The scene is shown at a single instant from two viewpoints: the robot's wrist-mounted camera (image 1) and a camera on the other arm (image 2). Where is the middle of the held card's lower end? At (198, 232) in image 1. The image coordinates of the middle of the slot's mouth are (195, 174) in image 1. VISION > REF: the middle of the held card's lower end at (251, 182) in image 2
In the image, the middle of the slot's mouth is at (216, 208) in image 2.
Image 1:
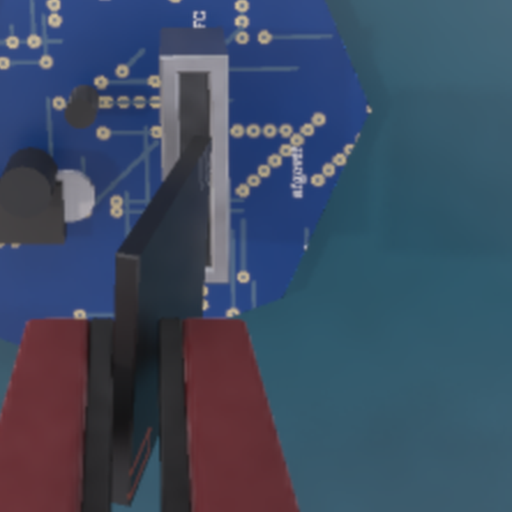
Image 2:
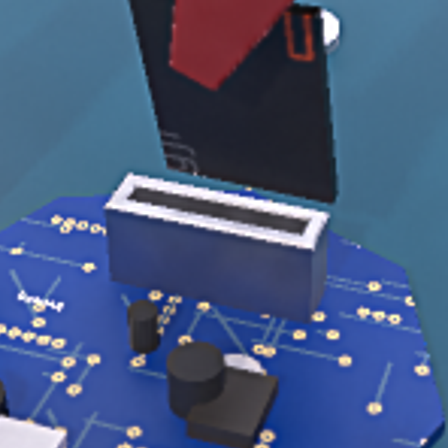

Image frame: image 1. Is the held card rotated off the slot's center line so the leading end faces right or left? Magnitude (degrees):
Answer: 13 degrees right

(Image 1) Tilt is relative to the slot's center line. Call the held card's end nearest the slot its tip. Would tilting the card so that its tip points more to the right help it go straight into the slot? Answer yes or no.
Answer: no

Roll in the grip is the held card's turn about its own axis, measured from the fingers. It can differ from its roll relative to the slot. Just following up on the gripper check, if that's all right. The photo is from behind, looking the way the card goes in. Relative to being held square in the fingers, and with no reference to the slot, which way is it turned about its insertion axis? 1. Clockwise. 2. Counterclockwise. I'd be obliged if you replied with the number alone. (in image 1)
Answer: 1

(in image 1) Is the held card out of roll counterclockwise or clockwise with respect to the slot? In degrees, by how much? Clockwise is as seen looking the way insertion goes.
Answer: 3 degrees clockwise

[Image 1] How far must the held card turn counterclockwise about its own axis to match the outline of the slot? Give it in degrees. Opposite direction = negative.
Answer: 3

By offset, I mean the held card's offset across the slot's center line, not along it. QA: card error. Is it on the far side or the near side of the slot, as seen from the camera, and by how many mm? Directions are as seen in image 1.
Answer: Far side, 5.0 mm

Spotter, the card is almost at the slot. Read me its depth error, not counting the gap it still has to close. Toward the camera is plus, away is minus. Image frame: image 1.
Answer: -5.0 mm

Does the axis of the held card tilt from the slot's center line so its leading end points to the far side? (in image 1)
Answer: Yes

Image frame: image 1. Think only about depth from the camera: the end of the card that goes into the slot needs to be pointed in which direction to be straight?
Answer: Toward the camera
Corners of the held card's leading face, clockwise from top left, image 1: (194, 134), (212, 136), (202, 326), (185, 323)
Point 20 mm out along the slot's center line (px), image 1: (199, 252)
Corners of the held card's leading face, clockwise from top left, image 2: (174, 159), (338, 194), (333, 205), (167, 170)
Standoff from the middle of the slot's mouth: 5.4 mm
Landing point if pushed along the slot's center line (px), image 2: (251, 214)
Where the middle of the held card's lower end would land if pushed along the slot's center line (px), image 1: (197, 212)

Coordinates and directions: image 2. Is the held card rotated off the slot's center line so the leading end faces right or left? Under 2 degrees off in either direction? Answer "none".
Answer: Right

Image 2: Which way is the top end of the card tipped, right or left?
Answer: It's tipped left.
